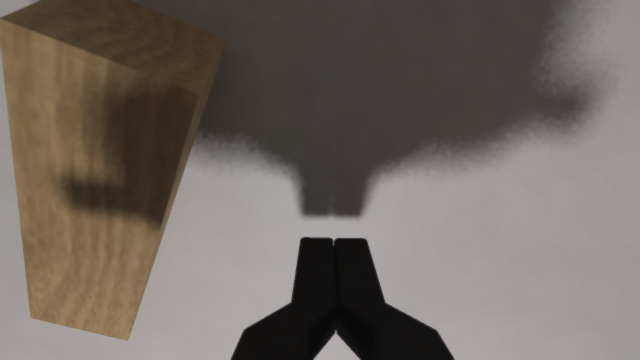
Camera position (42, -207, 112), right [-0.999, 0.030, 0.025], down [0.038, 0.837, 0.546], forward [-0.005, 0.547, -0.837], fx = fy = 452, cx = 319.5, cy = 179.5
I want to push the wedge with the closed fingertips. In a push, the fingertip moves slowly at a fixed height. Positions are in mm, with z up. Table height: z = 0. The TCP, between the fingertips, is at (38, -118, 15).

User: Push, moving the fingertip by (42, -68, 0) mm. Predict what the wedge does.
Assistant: It slides, and turns counterclockwise by about 25° (seen from above).
